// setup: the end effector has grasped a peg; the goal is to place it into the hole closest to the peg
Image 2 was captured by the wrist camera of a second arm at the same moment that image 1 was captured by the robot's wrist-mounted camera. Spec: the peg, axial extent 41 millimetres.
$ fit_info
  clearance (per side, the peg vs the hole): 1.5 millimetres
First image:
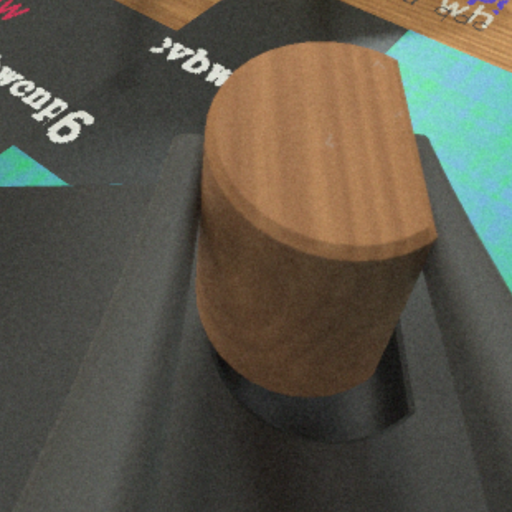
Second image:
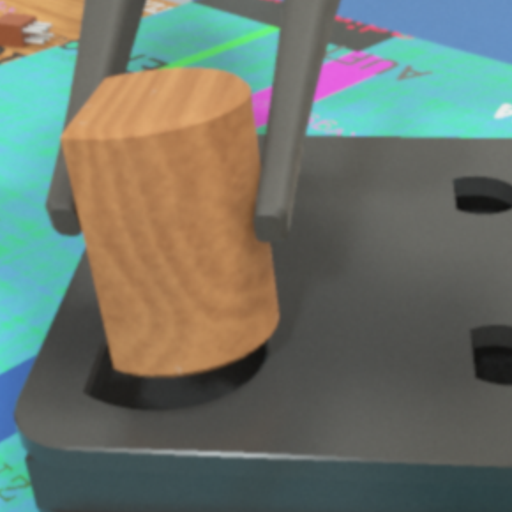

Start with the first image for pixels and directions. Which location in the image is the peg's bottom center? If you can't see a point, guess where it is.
(300, 289)
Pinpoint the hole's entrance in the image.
(326, 319)
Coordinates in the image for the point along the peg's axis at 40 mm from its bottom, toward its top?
(340, 137)
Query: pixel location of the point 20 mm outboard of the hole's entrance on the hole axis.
(331, 243)
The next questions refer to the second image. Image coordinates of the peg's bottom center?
(184, 331)
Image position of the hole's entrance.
(166, 343)
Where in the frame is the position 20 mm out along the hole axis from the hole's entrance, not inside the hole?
(155, 247)
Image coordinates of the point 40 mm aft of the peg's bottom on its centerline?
(142, 104)
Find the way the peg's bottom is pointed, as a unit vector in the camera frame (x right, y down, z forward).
[0.11, 0.82, 0.56]
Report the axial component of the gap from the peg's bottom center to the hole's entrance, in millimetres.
4.6 mm
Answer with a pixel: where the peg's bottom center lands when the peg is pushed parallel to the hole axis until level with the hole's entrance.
(186, 352)
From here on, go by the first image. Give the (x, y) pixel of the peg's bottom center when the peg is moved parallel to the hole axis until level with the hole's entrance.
(300, 306)
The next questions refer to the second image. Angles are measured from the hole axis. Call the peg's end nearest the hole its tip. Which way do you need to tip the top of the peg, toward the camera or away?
toward
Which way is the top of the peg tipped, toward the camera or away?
away
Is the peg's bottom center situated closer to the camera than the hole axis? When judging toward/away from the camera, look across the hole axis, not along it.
Yes
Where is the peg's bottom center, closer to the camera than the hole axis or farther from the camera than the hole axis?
Closer
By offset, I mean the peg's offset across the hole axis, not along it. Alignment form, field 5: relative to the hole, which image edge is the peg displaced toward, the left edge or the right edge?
Right edge
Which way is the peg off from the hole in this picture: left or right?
right
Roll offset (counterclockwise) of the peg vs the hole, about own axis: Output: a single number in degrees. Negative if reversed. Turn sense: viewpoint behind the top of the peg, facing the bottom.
1
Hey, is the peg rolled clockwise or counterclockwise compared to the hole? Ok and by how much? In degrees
Counterclockwise, 1 deg
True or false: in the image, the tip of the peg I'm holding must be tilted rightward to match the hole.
False
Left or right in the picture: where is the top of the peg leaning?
Left
